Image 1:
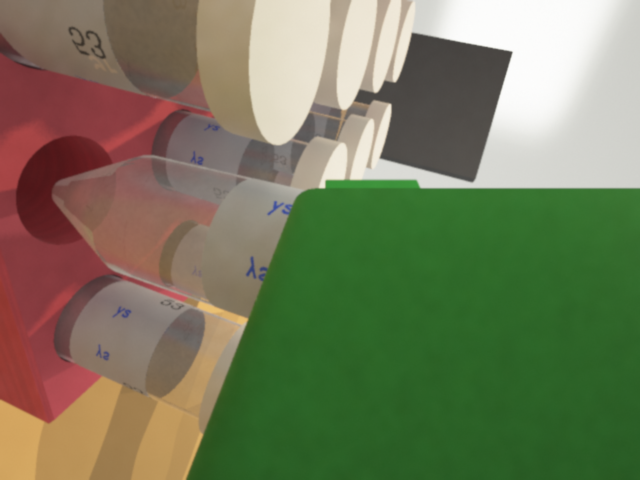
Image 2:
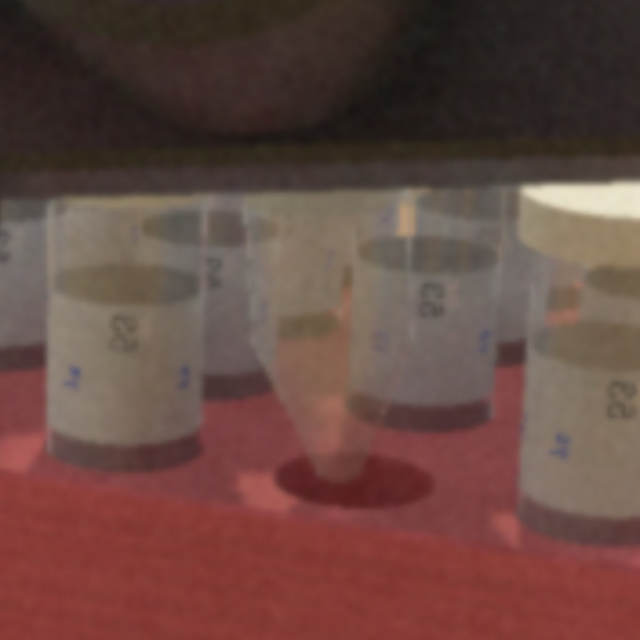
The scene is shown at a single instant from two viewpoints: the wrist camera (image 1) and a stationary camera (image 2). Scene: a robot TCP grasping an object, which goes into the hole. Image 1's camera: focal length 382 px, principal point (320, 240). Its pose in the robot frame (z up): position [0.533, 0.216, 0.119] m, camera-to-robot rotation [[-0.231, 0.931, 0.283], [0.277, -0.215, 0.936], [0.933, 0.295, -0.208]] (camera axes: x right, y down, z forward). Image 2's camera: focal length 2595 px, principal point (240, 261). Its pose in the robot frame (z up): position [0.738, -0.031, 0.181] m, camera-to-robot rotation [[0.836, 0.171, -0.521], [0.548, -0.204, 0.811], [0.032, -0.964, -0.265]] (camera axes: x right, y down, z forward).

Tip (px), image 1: (65, 192)
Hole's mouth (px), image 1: (72, 191)
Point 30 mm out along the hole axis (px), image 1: (192, 232)
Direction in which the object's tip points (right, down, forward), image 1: [-0.93, -0.25, 0.29]
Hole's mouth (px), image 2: (354, 480)
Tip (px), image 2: (340, 474)
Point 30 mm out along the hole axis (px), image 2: (363, 283)
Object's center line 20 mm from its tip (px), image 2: (333, 344)
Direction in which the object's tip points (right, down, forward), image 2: [0.06, 0.96, 0.28]
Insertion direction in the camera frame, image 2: [-0.03, 0.96, 0.26]
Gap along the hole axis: 1.7 mm
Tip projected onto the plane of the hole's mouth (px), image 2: (339, 485)
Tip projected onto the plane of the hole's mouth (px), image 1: (59, 190)
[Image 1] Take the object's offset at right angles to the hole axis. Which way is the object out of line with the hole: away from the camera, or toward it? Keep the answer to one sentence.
It is out of line toward the camera.
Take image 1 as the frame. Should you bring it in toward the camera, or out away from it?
Out away from it
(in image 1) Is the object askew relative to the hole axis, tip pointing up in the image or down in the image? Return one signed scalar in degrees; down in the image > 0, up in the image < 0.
2
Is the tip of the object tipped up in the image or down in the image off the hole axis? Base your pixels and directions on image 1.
Down
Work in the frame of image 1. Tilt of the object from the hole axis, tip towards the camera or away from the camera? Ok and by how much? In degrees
5 deg away
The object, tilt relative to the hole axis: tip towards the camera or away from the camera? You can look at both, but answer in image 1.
Away
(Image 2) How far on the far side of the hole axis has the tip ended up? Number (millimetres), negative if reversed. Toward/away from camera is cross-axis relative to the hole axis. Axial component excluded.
-2.5
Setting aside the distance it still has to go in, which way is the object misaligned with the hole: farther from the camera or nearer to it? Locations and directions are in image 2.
Nearer
